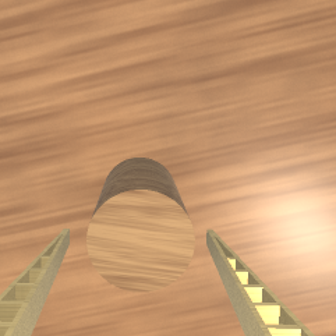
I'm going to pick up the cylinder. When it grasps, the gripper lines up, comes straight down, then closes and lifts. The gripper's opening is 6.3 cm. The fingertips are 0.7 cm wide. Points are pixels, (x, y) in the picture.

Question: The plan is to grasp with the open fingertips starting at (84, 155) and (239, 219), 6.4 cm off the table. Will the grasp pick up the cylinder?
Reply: No.
